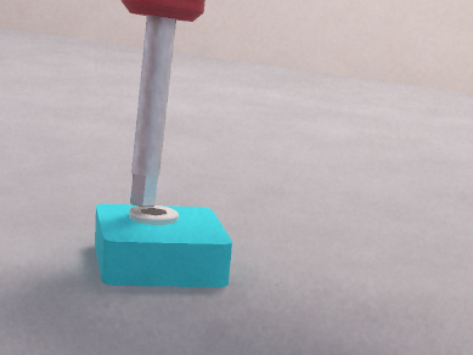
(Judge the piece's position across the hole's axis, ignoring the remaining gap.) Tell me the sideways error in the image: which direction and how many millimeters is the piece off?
Left, 3.9 mm
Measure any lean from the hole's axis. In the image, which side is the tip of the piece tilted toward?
Left
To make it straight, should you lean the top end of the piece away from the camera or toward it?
toward
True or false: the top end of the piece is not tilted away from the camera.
False
